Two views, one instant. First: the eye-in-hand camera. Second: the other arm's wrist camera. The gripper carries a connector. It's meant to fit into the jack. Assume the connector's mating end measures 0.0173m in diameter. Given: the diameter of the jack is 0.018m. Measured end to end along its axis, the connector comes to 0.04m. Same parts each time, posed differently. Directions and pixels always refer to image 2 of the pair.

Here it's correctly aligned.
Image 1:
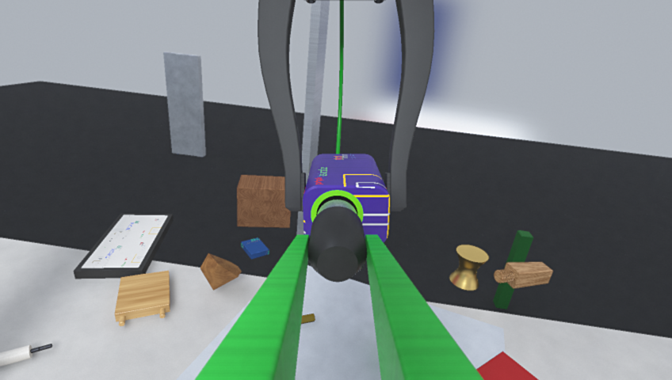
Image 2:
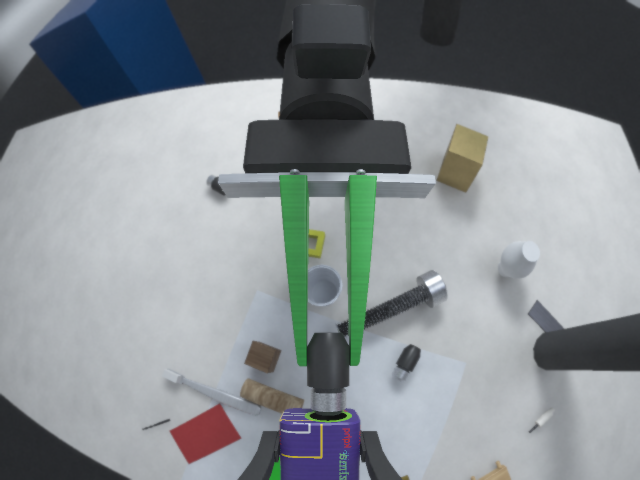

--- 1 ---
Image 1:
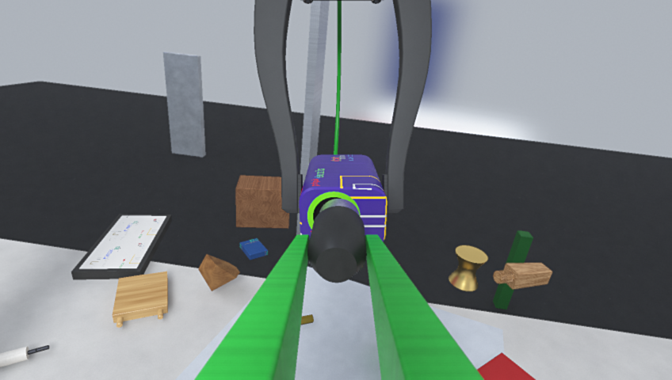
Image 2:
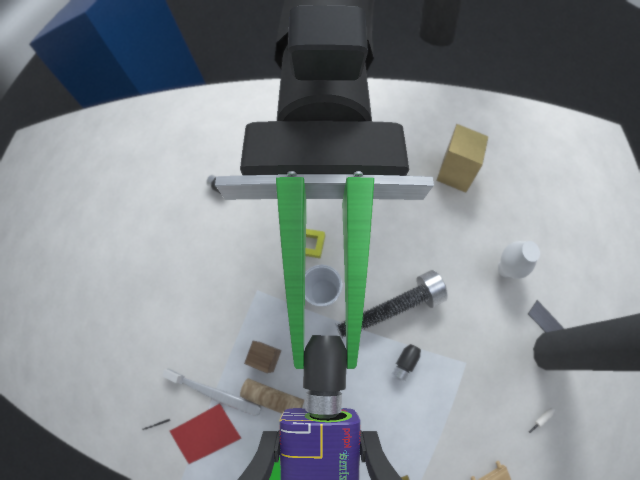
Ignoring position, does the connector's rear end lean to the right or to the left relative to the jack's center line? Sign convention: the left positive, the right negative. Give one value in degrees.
-2
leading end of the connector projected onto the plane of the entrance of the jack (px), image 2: (323, 416)

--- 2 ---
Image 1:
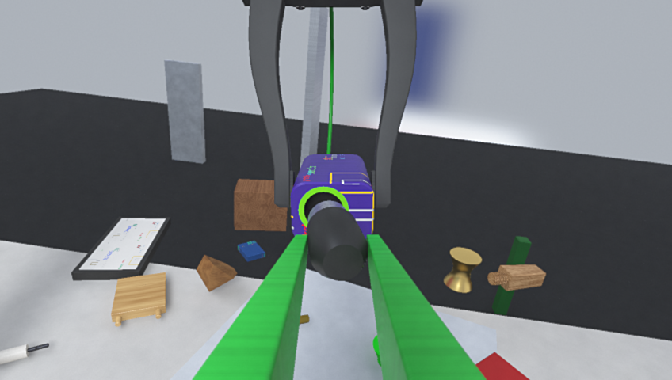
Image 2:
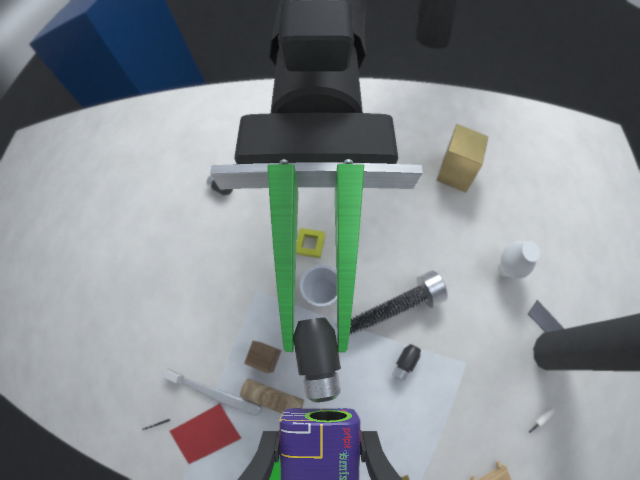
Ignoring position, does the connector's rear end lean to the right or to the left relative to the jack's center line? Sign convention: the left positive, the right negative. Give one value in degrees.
+9
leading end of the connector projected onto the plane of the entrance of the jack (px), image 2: (324, 415)

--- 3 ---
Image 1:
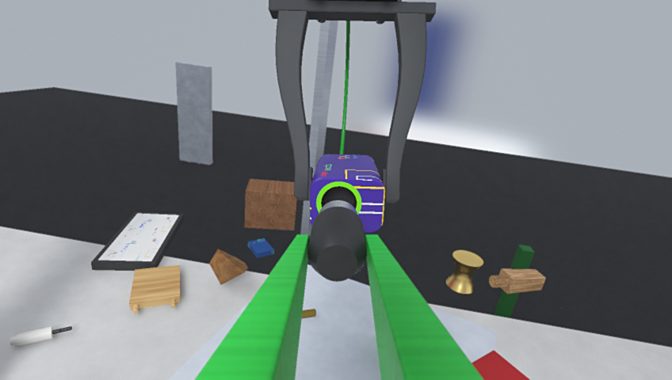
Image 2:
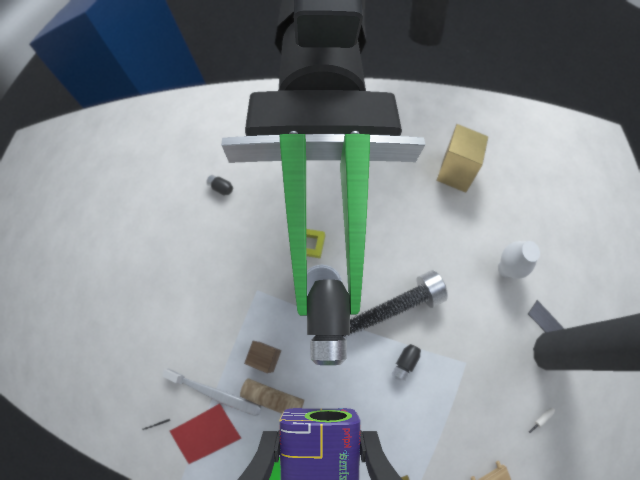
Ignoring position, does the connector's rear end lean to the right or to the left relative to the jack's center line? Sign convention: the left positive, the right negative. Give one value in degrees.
0
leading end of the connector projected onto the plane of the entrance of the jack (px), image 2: (328, 417)

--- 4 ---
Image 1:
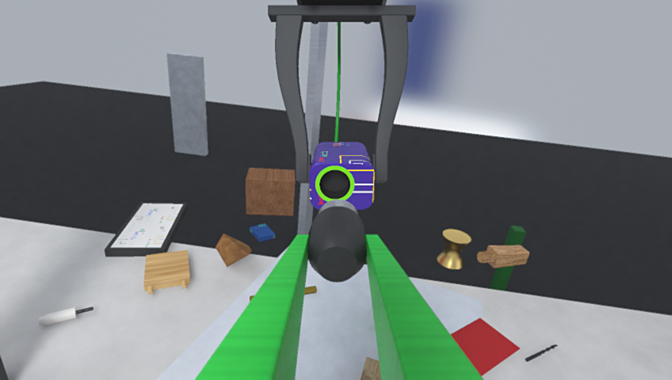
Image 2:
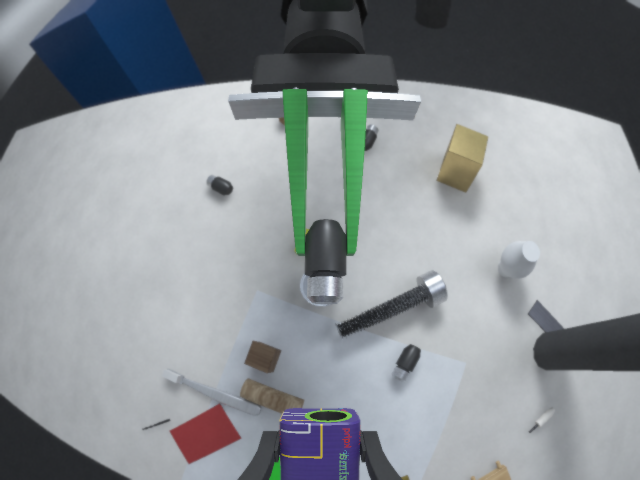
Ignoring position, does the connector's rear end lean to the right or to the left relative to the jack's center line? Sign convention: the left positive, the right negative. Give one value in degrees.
-1
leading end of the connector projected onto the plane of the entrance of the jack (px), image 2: (325, 417)
